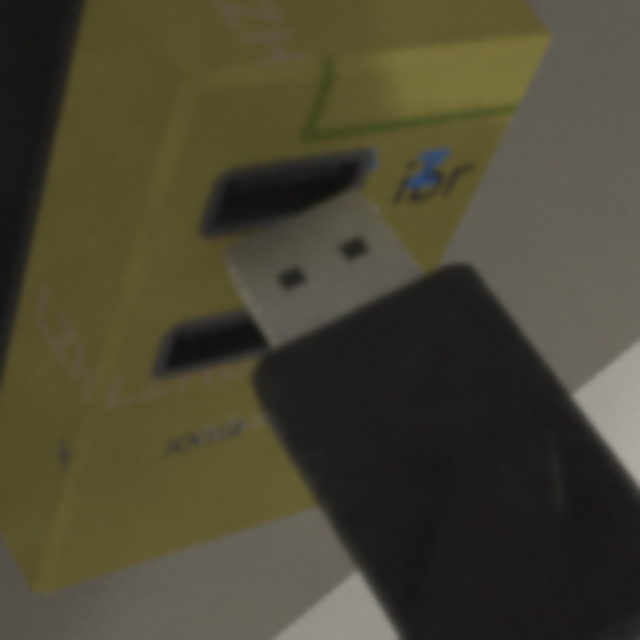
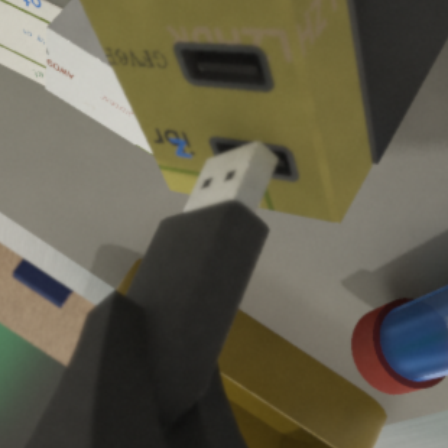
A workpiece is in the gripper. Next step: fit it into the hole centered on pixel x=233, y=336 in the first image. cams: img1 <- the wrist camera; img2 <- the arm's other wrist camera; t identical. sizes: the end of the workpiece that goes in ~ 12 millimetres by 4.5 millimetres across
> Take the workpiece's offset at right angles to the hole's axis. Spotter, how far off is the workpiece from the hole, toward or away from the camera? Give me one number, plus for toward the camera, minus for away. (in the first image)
+11.8 mm
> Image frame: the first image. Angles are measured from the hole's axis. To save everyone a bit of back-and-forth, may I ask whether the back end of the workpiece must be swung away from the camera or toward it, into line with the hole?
Away
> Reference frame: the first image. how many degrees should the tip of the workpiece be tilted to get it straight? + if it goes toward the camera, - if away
+9°
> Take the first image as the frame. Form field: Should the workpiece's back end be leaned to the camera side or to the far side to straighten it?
The back end should be leaned 9° to the far side.
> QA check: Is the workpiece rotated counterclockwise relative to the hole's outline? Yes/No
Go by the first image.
Yes
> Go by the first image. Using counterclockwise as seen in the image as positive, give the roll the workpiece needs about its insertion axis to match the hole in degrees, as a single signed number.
-26
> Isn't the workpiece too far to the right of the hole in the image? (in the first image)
Yes
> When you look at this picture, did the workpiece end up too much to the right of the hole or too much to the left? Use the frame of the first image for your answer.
right
